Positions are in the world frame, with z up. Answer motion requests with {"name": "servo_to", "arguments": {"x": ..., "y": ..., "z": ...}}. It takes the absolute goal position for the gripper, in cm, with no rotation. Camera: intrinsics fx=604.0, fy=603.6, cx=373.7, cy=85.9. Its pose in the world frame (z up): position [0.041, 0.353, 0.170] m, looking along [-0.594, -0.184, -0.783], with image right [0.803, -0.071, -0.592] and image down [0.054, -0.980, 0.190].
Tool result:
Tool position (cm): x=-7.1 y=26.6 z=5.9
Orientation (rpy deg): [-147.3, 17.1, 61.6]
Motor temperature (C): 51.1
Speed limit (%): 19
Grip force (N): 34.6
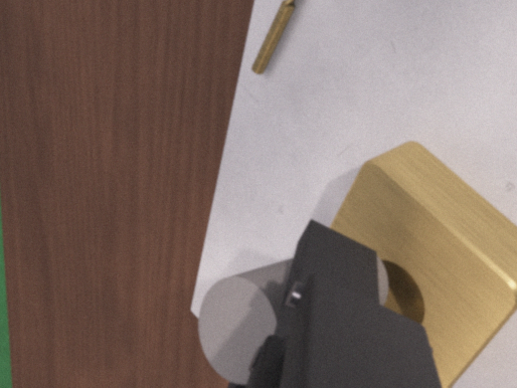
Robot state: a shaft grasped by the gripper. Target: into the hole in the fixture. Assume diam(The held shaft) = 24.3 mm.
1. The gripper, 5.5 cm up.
{"name": "servo_to", "arguments": {"x": -7.1, "y": 26.6, "z": 11.4}}
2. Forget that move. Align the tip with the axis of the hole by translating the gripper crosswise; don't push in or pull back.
{"name": "servo_to", "arguments": {"x": -6.7, "y": 25.4, "z": 5.9}}
